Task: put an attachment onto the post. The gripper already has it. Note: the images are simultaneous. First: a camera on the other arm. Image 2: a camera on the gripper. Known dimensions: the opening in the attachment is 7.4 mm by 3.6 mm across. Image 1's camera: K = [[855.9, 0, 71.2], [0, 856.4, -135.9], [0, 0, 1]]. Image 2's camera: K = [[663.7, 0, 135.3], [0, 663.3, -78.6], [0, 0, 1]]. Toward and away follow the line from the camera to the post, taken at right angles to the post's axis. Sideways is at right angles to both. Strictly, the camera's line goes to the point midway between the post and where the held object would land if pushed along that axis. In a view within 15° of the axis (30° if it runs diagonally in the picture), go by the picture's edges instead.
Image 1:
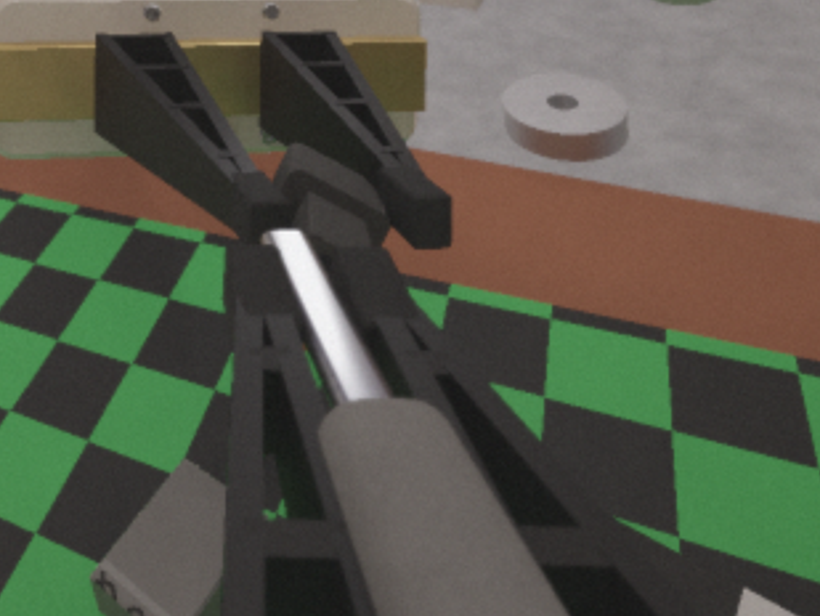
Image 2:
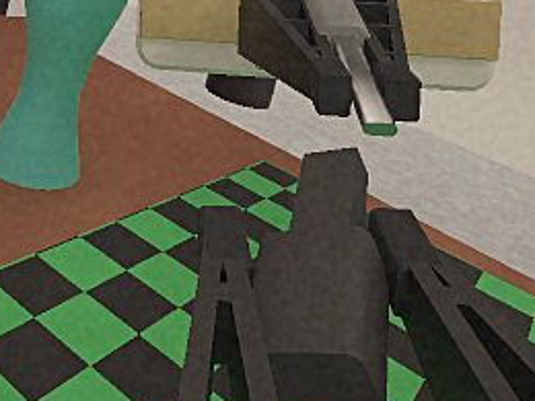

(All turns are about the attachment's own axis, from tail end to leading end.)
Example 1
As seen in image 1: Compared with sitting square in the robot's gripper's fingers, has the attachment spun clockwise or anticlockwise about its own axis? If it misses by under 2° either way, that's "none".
Clockwise

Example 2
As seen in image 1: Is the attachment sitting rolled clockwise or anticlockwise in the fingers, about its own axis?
Clockwise

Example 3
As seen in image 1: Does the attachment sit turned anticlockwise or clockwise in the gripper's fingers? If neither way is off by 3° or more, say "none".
Clockwise

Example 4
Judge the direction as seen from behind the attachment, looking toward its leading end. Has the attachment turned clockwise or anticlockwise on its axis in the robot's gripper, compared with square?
Anticlockwise
